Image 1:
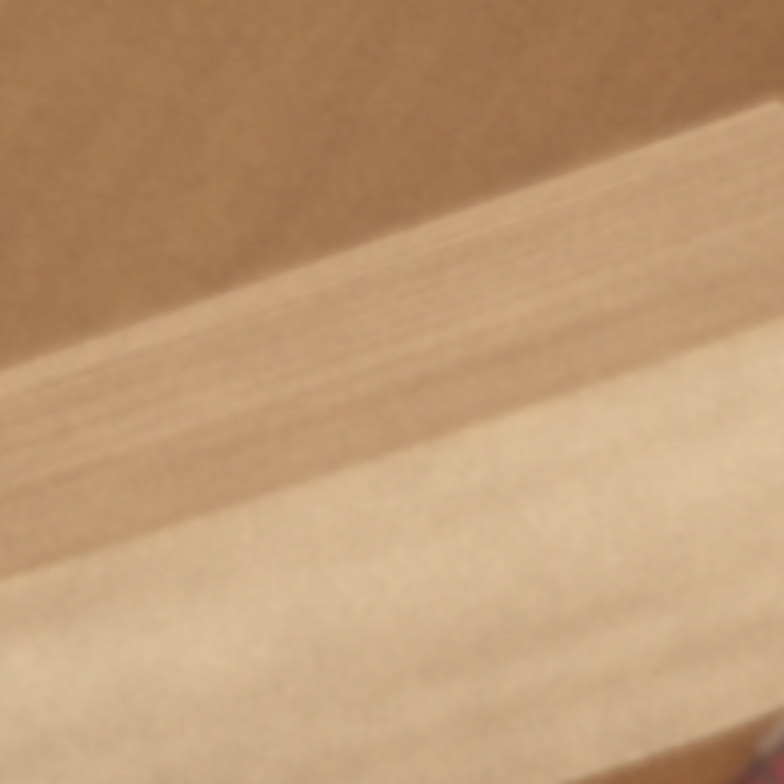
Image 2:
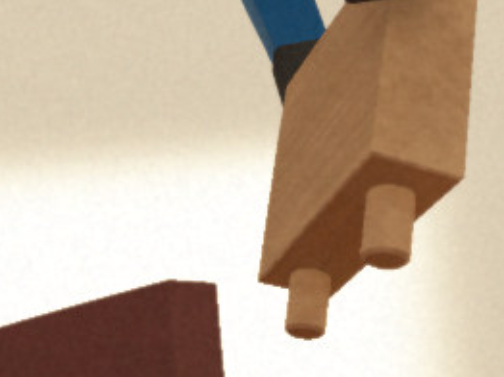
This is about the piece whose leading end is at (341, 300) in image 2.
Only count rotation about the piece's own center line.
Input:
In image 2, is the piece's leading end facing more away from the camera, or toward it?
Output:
toward
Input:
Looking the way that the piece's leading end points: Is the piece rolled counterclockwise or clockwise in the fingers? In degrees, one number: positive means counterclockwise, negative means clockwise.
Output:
16
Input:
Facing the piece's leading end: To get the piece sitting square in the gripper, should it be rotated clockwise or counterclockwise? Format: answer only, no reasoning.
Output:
counterclockwise
